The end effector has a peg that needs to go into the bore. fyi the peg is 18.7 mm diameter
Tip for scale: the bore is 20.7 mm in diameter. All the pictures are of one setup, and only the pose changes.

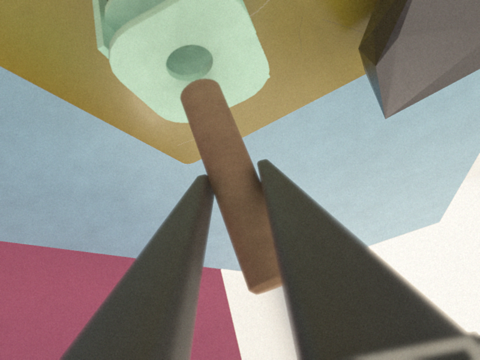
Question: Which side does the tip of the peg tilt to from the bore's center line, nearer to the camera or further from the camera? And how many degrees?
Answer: 1° nearer

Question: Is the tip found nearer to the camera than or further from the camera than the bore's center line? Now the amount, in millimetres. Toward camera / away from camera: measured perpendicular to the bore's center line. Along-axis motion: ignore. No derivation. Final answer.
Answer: 9.2 mm further
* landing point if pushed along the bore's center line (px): (196, 78)

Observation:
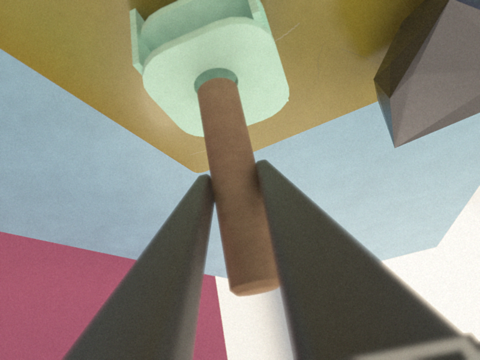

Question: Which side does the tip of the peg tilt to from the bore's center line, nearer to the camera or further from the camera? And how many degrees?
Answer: 0°

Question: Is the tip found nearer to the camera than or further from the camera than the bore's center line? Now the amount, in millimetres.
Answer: 0.0 mm
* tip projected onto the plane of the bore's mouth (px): (216, 84)
